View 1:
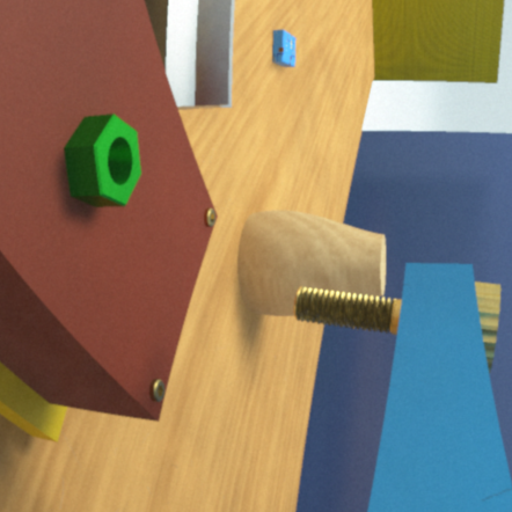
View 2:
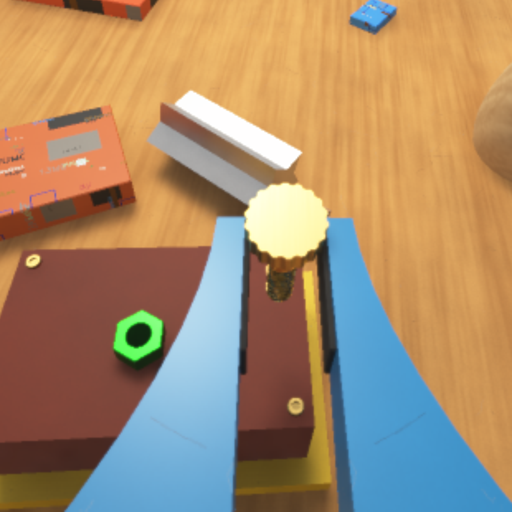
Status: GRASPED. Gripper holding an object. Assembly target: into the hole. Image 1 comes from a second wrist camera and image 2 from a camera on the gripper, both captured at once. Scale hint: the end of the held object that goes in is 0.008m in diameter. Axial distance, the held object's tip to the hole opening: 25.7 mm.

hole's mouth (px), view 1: (120, 160)
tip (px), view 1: (299, 303)
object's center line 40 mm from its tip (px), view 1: (478, 327)
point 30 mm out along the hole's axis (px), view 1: (278, 156)
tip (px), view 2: (279, 289)
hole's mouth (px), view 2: (138, 334)
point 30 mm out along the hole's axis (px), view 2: (123, 287)
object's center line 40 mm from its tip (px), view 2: (286, 226)
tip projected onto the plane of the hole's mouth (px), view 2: (276, 328)
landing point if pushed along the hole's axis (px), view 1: (194, 299)

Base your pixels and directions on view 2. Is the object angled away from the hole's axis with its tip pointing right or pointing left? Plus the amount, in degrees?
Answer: right, 2°

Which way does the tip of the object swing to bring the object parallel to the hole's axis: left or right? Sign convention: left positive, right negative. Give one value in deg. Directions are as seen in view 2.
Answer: 2

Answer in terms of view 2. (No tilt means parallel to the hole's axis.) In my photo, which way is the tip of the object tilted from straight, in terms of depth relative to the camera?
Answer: Away from the camera

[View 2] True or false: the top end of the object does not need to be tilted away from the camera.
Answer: False
